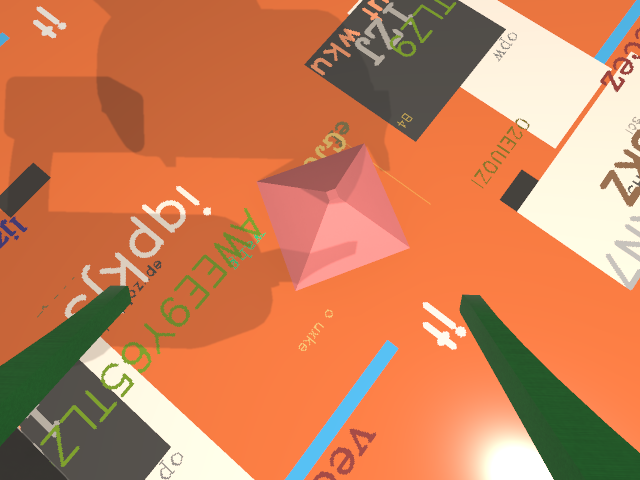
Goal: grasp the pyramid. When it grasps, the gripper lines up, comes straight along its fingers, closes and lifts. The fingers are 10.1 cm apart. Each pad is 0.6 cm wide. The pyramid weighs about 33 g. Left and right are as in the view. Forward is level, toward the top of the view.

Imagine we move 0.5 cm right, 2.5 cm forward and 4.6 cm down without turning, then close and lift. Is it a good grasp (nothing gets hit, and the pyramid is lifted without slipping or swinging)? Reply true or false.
false

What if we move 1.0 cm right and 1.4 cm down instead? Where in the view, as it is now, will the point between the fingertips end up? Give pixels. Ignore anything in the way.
[325, 299]

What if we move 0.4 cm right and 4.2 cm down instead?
[312, 302]
